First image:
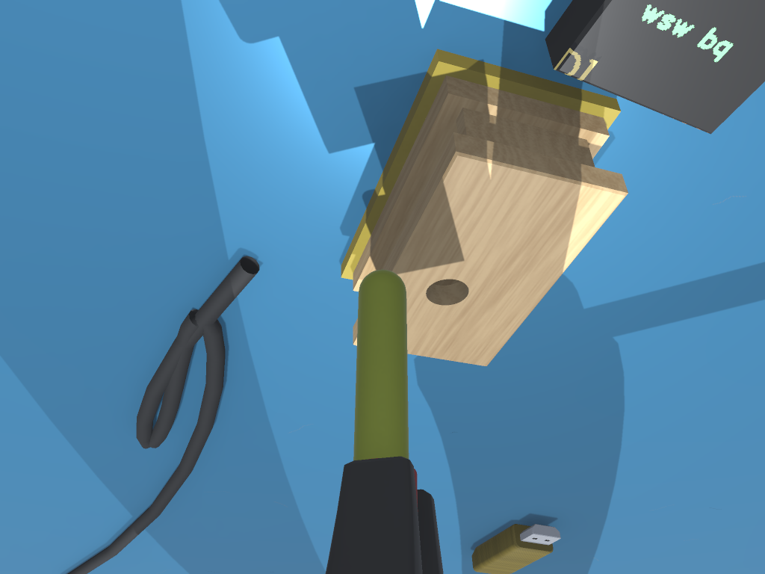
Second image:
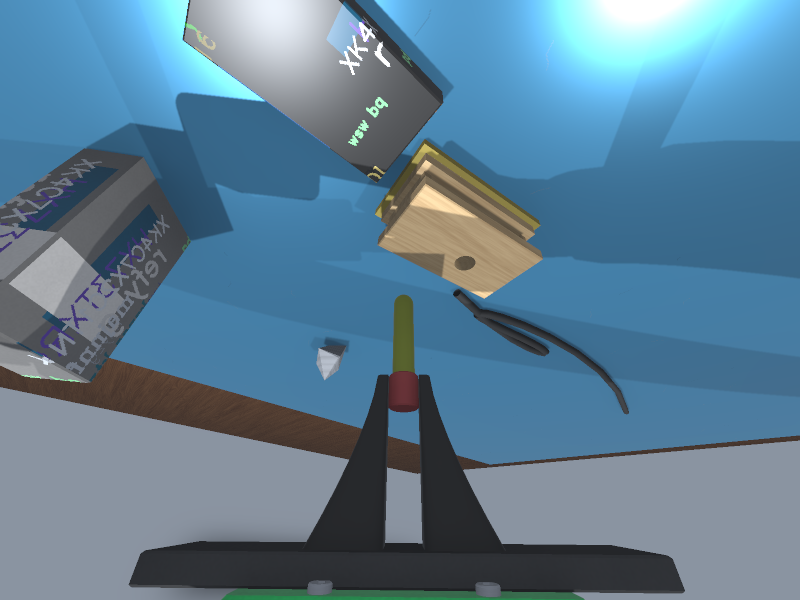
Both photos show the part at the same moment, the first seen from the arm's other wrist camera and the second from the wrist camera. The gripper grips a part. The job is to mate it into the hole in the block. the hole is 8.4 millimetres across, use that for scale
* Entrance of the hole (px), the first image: (447, 292)
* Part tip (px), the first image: (382, 274)
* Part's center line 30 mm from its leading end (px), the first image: (381, 451)
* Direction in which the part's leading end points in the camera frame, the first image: [0.01, -0.82, 0.57]
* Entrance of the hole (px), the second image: (464, 263)
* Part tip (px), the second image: (403, 296)
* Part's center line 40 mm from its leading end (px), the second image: (403, 397)
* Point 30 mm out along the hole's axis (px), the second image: (471, 326)
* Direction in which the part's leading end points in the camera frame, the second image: [0.01, -0.82, 0.57]
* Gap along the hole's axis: 12.5 mm
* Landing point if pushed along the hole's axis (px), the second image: (405, 273)
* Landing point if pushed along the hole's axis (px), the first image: (380, 217)
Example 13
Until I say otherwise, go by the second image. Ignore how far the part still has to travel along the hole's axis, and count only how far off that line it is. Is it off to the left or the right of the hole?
left
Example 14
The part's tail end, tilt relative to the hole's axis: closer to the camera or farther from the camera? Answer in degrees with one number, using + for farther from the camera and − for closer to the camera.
3
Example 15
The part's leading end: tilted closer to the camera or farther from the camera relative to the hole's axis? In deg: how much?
Closer, 3°
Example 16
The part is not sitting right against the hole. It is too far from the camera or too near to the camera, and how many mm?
Too far from the camera, by 4.9 mm.
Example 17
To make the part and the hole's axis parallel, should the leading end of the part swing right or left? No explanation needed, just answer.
Right
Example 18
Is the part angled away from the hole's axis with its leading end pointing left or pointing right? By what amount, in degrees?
Left, 3°
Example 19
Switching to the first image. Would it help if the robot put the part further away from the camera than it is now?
Yes
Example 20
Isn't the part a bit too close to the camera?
Yes
